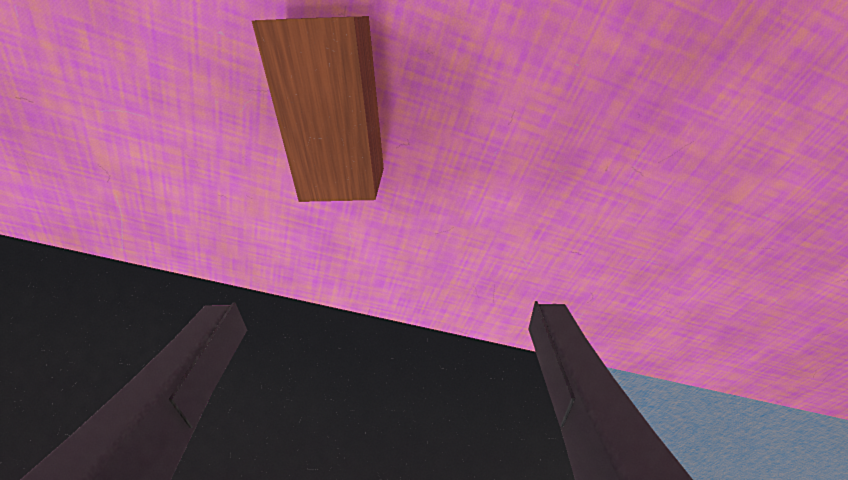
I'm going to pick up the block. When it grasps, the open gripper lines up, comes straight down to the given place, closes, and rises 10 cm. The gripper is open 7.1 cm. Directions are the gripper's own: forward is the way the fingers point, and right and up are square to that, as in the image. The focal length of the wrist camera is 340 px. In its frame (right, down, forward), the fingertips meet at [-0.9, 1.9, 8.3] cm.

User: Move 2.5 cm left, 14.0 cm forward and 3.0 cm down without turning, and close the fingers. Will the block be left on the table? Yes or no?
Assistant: Yes
